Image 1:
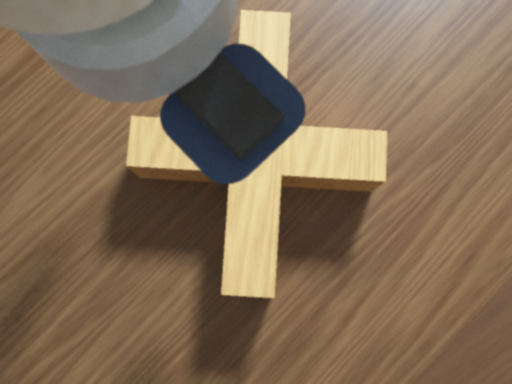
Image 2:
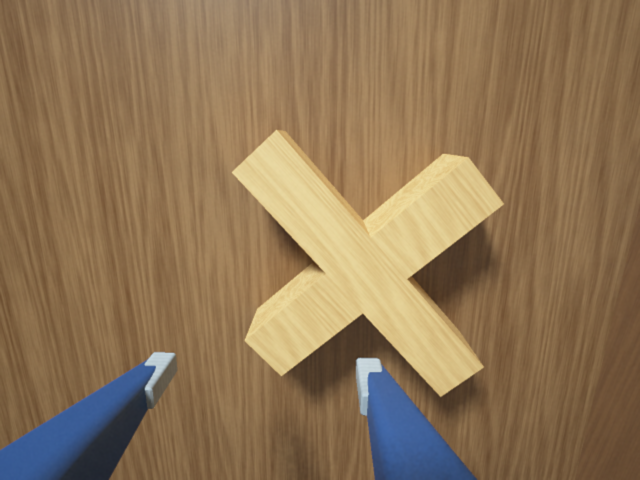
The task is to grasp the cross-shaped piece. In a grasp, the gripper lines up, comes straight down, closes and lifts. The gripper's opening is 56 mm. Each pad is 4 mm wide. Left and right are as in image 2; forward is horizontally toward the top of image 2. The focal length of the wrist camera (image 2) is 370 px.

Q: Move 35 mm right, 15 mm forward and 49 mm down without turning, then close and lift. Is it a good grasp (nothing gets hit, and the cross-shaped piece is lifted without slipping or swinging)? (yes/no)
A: yes

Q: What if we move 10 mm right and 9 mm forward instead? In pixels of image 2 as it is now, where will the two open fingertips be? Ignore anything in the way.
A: [207, 335] and [390, 340]
